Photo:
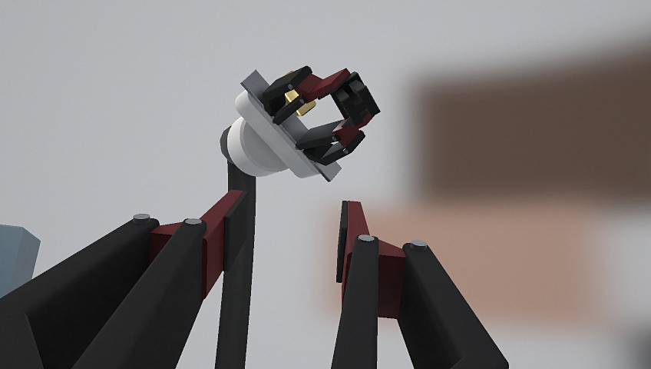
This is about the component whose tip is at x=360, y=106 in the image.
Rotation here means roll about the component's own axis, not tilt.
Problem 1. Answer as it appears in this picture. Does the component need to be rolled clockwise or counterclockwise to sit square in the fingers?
Counterclockwise
